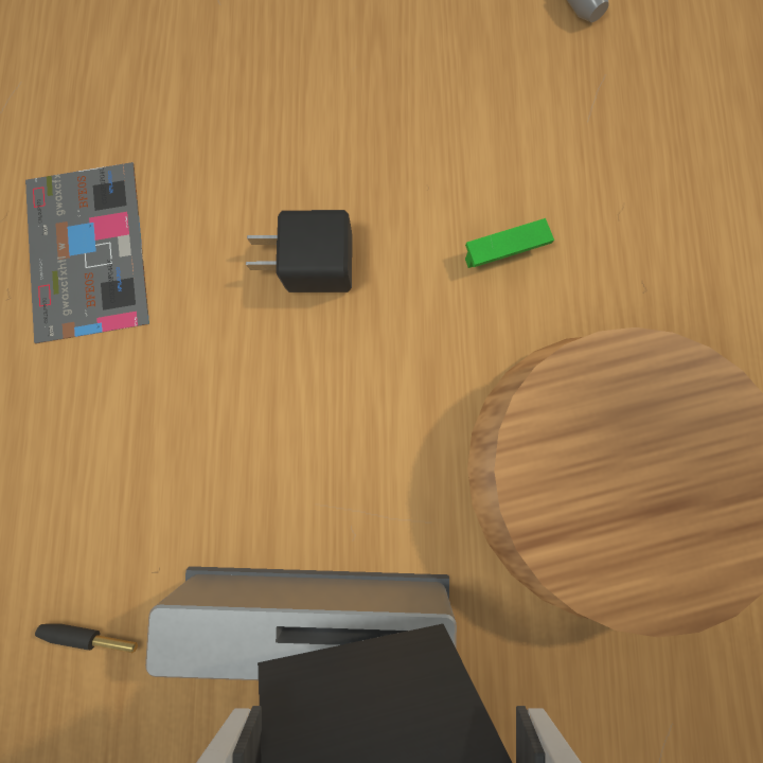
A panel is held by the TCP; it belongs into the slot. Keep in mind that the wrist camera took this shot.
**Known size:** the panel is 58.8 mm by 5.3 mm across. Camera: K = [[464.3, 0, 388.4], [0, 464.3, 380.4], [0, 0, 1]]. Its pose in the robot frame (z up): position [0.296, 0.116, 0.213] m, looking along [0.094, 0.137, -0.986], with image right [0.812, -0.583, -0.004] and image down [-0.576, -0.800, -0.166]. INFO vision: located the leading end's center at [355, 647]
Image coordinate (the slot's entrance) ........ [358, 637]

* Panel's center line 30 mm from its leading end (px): [381, 746]
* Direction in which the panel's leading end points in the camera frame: [-0.29, -0.32, 0.90]
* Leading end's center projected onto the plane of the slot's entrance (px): [360, 619]
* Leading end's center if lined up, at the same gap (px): [354, 668]

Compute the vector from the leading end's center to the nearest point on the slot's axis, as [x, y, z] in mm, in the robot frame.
[-3.9, -4.8, -0.6]

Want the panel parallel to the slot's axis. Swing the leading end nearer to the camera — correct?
No

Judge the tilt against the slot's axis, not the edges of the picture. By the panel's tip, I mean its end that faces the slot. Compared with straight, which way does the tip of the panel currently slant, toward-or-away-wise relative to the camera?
Toward the camera

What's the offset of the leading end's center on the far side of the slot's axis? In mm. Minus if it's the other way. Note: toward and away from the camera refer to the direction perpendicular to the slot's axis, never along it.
-6

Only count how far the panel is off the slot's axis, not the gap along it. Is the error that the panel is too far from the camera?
No

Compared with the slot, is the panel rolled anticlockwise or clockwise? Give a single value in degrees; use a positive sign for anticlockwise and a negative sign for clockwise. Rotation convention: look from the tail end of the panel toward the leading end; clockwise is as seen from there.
2.1

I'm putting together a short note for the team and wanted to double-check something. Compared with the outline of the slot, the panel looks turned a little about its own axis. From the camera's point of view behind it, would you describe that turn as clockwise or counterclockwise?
Counterclockwise

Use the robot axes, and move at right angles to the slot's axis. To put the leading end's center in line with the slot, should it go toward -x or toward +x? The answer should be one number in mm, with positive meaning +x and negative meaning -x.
-4

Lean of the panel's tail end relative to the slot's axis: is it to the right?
Yes

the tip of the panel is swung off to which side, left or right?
left

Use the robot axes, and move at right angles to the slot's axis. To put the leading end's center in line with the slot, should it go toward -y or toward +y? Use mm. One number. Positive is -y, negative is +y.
5
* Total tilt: 29.0°
